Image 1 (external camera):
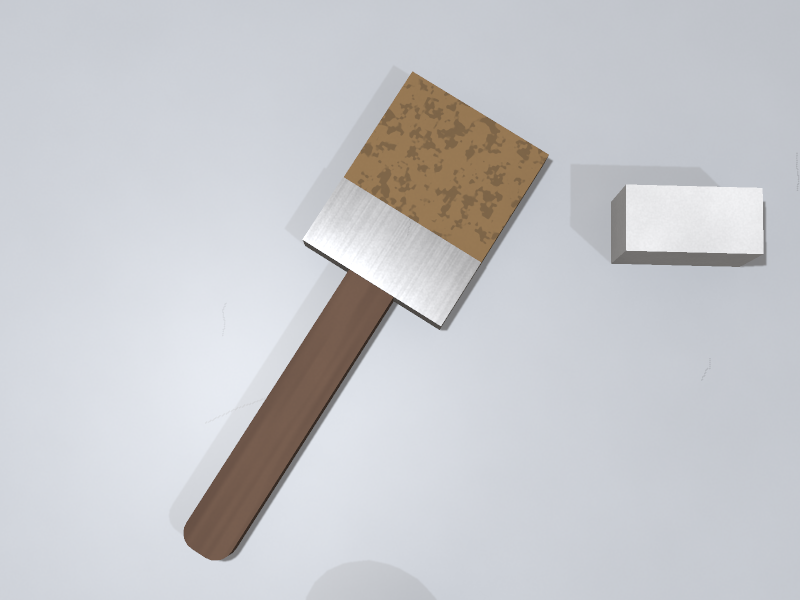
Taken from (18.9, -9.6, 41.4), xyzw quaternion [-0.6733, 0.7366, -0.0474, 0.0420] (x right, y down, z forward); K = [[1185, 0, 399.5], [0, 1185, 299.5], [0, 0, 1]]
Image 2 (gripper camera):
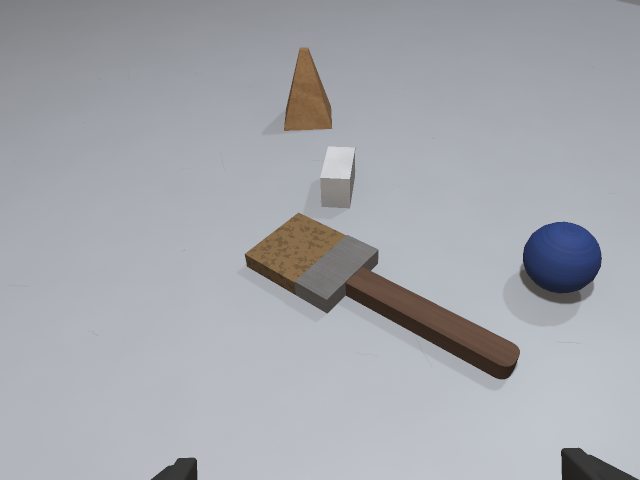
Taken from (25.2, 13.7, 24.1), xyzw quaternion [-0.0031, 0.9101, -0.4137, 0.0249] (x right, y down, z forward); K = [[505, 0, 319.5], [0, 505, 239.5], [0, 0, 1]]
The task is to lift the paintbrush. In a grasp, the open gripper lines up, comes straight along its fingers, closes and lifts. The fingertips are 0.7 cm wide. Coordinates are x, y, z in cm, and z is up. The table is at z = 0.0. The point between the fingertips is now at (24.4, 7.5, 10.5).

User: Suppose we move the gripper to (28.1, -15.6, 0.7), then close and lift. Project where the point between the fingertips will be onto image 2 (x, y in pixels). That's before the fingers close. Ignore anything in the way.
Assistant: (304, 218)

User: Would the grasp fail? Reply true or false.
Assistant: true
